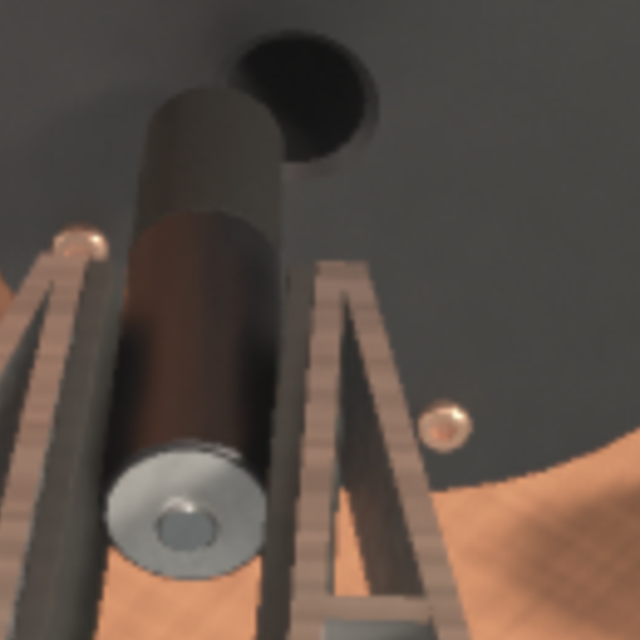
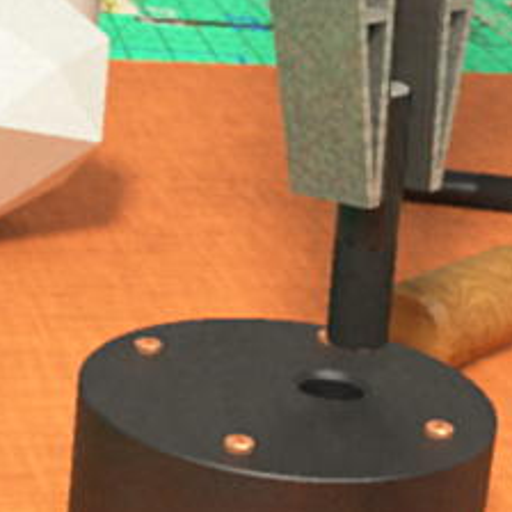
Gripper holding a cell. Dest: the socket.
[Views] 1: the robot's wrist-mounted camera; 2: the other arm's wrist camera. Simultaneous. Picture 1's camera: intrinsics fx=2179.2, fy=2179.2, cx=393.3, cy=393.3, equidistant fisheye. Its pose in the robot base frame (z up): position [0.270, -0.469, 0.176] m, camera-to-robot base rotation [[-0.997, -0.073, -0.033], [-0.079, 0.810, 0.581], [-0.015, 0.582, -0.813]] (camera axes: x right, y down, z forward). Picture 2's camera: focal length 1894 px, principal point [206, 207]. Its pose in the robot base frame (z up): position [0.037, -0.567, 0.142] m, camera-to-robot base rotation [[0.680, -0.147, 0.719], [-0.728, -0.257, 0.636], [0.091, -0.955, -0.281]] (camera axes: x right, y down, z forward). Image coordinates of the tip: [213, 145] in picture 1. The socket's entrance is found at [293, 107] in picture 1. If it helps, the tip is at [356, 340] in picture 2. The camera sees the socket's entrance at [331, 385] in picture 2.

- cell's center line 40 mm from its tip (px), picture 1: [190, 475]
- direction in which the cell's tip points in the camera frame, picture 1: [-0.03, -0.58, 0.81]
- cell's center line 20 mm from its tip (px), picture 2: [366, 228]
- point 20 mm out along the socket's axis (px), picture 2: [345, 271]
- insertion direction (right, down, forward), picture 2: [-0.09, 0.96, 0.28]
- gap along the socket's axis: 6.7 mm
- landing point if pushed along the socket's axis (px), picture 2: [352, 377]
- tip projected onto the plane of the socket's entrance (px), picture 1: [220, 103]
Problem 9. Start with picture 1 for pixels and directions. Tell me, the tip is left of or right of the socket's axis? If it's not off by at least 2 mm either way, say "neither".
left
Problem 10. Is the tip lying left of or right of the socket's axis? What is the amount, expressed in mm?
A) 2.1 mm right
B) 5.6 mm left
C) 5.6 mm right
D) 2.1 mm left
B
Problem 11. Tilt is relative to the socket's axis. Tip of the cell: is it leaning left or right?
Left.
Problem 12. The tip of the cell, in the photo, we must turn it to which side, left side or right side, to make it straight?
right
